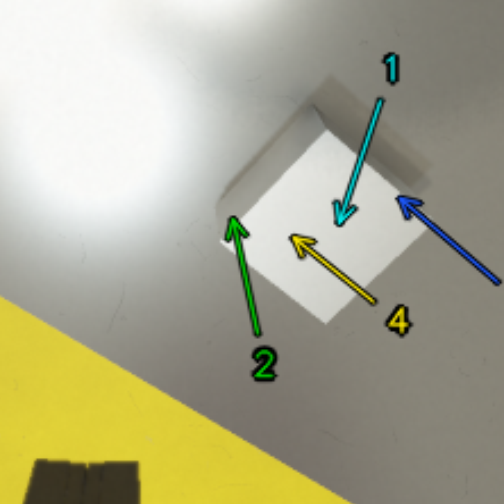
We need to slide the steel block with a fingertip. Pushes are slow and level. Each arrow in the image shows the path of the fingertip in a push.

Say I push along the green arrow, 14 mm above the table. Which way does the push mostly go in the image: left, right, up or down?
up

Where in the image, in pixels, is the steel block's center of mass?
(318, 214)

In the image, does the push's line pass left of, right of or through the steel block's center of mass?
Left of it

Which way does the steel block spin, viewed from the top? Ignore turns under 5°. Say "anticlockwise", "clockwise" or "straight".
clockwise
